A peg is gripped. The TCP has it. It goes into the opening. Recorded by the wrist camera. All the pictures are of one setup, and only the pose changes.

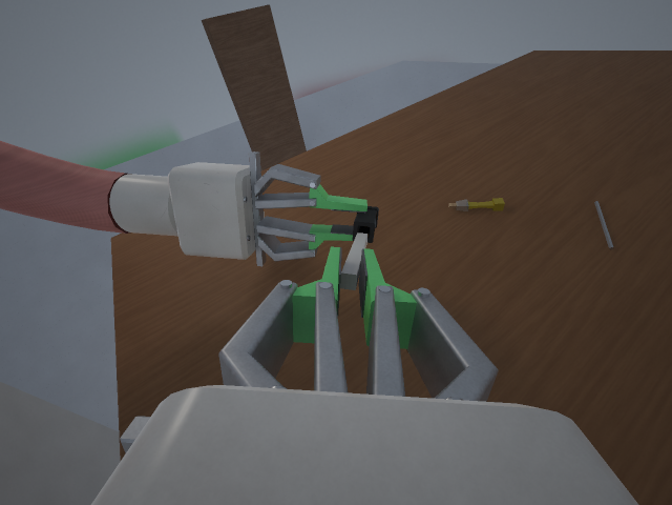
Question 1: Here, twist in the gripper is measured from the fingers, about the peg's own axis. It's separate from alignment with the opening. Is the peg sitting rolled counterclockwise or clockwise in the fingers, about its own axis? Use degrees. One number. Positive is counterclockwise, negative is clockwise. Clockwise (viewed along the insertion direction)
-1

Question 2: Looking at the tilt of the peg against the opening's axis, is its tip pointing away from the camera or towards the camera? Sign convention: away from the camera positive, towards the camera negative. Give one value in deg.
5
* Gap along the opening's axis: 8.6 mm

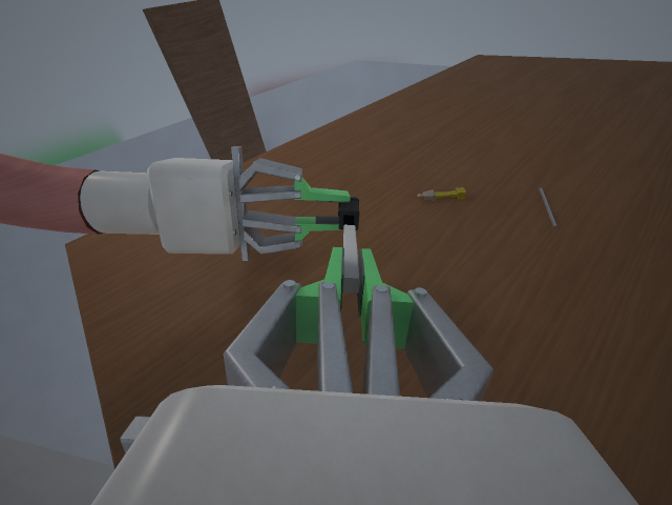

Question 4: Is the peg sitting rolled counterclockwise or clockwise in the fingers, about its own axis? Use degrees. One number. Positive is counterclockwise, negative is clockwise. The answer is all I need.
0

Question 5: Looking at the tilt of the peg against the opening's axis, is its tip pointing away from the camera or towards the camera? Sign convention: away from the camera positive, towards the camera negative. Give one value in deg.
0

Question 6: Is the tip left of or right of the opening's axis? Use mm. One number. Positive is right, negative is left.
0.0

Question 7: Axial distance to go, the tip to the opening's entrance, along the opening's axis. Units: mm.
Unclear from this far: about 12 to 37 mm. A closer look would help.

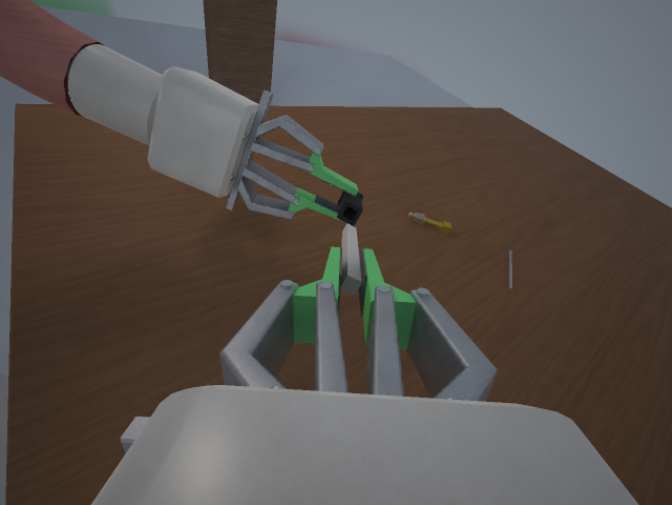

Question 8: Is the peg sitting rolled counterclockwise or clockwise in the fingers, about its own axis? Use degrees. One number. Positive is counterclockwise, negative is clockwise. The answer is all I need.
-25

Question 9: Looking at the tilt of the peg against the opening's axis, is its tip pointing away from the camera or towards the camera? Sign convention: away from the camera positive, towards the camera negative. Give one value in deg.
2

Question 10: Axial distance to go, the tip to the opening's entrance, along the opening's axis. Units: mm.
Unclear from this far: about 13 to 38 mm. A closer look would help.

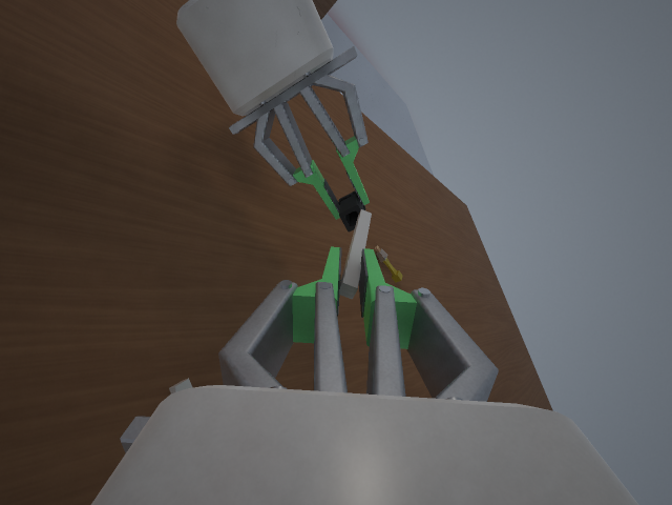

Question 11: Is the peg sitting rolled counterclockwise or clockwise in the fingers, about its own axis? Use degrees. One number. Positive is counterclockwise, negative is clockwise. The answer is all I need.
-16

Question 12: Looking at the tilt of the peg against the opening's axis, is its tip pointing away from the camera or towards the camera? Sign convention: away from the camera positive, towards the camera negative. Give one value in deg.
-10

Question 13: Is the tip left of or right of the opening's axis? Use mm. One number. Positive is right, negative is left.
8.8

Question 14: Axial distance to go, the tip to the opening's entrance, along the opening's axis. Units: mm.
Unclear from this far: about 0 to 19 mm. A closer look would help.

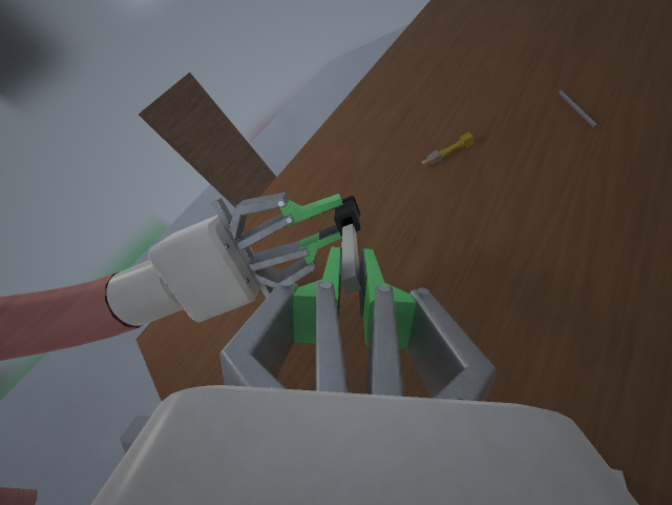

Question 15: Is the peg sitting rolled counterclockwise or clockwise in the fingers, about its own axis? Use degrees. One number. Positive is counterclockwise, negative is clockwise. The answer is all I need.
25

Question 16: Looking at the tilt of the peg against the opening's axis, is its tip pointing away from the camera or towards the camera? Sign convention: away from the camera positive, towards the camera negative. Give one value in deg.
0

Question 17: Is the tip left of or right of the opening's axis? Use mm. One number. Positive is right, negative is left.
1.4

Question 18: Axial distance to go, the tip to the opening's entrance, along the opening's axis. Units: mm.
Unclear from this far: about 0 to 16 mm. A closer look would help.

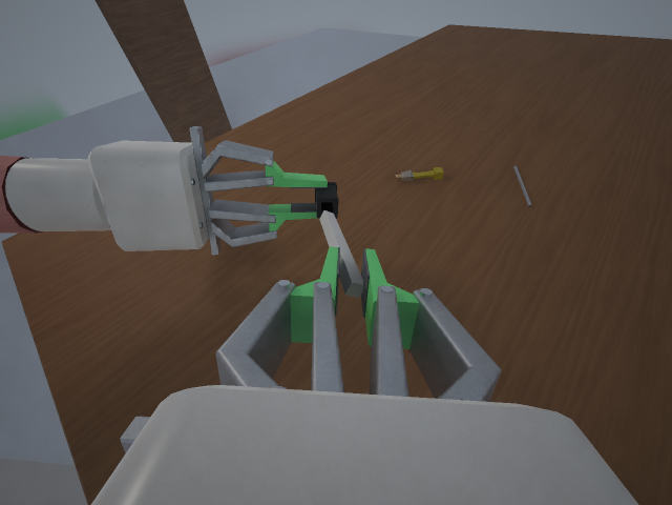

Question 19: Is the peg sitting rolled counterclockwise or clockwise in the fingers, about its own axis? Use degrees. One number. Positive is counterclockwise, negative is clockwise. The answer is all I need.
-24

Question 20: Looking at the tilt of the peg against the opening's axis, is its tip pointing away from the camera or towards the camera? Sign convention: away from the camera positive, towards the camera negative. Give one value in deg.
-7

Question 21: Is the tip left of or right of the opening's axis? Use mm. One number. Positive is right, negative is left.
-1.3
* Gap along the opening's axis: 14.7 mm

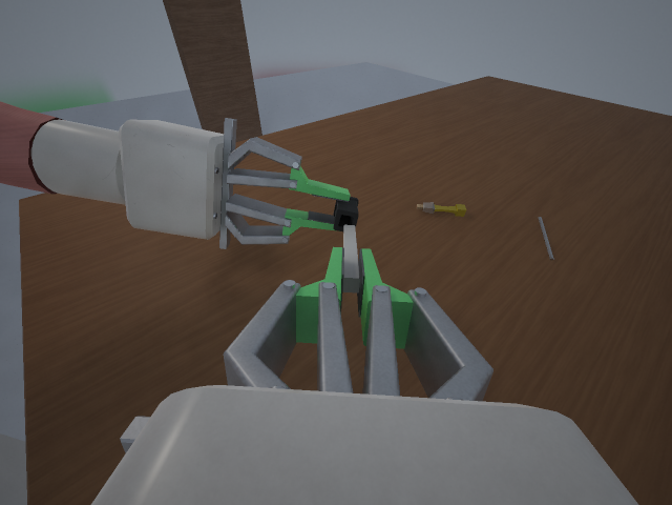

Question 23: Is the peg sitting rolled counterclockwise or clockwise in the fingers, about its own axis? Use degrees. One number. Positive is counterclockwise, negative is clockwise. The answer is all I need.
0

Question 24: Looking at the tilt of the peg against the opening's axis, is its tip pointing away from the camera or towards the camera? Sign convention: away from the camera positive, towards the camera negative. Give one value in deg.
0

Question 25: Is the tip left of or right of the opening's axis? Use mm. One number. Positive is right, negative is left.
2.5

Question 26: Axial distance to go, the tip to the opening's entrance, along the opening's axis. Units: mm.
Unclear from this far: about 0 to 13 mm. A closer look would help.

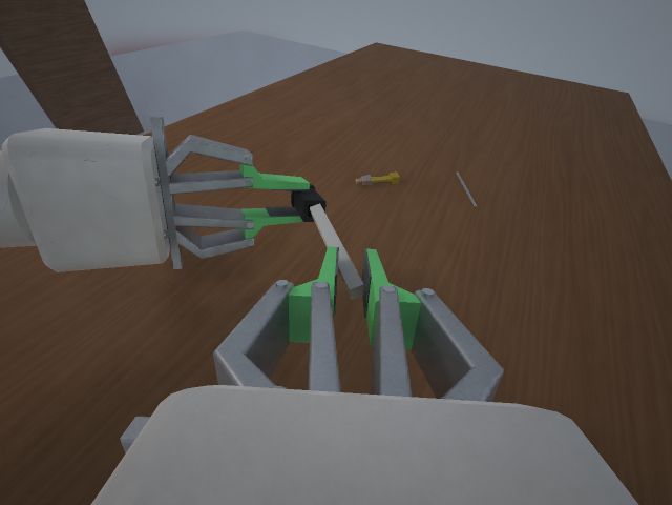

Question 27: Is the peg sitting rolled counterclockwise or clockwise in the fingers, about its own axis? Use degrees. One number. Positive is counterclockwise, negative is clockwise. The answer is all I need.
14

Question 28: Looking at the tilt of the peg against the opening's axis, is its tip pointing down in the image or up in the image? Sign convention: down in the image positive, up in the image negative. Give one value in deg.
-12
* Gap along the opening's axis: 5.2 mm
